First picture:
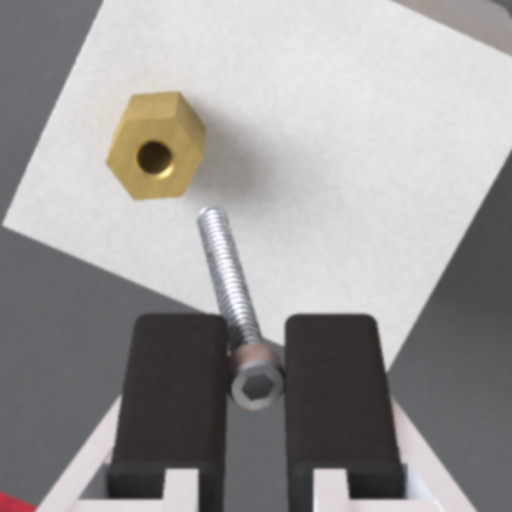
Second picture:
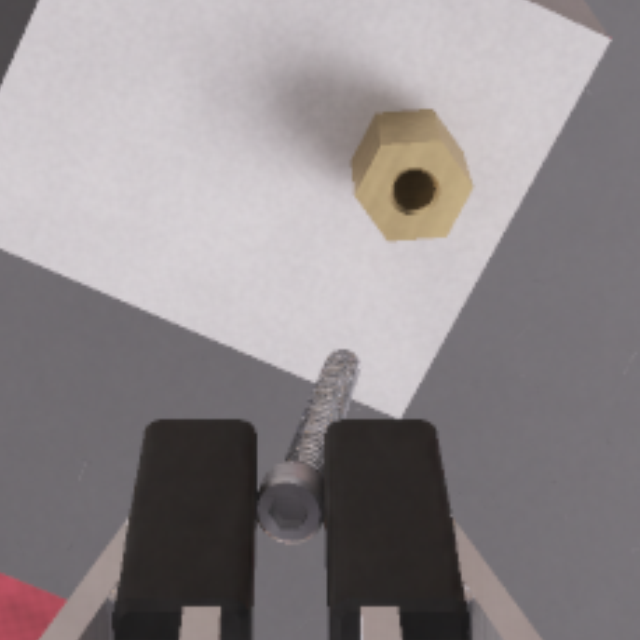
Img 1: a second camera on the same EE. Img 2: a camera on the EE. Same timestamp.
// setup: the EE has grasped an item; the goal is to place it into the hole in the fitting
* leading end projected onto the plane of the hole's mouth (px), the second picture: [334, 234]
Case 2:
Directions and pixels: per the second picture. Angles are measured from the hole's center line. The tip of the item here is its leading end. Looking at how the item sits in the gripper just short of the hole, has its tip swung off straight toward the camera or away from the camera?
Its tip has swung 8° away from the camera.
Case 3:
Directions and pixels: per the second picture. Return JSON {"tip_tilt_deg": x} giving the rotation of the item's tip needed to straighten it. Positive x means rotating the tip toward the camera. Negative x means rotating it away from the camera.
{"tip_tilt_deg": 8}
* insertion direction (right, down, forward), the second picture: [0.00, -0.28, 0.96]
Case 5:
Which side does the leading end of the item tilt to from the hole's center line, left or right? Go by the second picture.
right
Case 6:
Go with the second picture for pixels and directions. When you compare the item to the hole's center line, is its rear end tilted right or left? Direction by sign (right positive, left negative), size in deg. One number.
-9
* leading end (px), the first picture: [211, 217]
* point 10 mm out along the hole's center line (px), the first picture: [146, 194]
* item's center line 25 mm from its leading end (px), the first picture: [257, 386]
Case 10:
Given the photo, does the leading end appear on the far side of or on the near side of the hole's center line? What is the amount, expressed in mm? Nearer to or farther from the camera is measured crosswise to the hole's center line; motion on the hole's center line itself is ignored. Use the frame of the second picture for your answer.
far side, 3.4 mm
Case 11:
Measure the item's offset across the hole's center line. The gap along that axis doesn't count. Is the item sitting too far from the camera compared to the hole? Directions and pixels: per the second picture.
Yes
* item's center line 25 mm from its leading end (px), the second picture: [288, 511]
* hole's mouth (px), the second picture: [414, 191]
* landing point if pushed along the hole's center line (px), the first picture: [219, 123]
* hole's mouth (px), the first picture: [154, 159]
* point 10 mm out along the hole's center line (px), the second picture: [422, 234]
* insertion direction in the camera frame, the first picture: [0.00, -0.25, 0.97]
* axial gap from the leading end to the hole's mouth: 25.6 mm
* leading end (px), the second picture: [343, 365]
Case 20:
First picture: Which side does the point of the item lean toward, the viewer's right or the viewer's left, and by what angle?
The viewer's left, 11°
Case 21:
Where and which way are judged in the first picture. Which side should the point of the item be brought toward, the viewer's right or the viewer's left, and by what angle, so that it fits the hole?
The viewer's right, 11°
